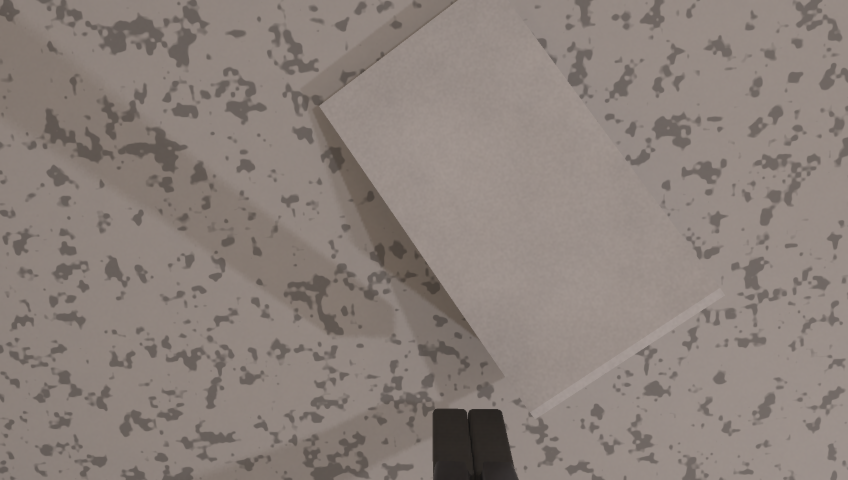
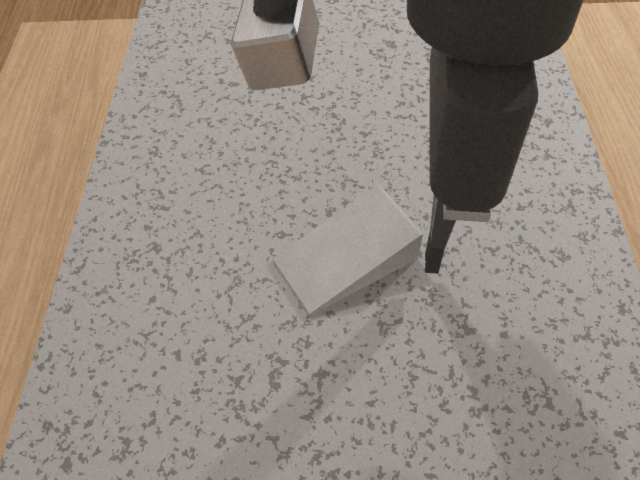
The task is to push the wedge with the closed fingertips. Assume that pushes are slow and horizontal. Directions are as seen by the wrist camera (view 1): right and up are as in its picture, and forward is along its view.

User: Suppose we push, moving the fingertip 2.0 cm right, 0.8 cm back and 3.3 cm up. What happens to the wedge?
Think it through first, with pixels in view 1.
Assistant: The push goes from (467, 424) to (561, 284).
In view 1, it goes mostly up.
The center of mass is at (536, 230). Projected to the push's height, it's at (541, 237).
The push's line passes right of the center of mass.
Pushing up, right of the center of mass, turns it counterclockwise.
Answer: It slides, and turns counterclockwise by about 25° (seen from above).
